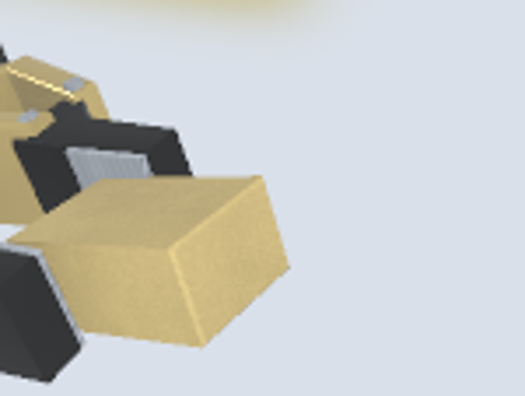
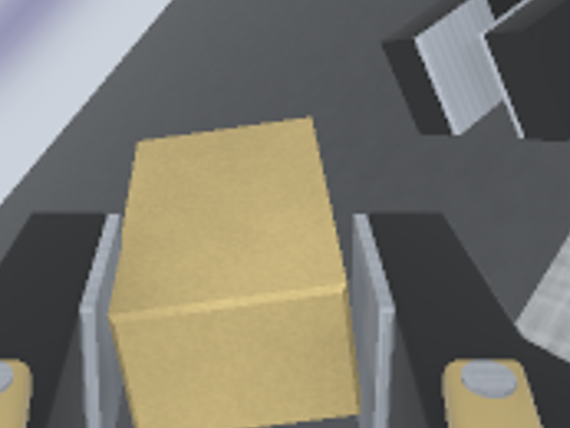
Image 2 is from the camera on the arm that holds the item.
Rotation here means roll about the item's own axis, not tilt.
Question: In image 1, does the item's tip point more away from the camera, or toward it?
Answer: toward
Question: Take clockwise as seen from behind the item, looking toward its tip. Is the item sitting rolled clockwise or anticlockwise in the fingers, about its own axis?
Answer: anticlockwise
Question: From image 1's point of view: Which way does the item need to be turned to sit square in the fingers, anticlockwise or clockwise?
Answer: anticlockwise
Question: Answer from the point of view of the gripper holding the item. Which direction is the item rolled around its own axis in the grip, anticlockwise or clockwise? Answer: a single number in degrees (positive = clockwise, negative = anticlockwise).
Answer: -8
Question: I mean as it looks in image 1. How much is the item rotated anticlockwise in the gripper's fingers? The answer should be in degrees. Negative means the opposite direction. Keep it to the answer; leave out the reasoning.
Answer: -8
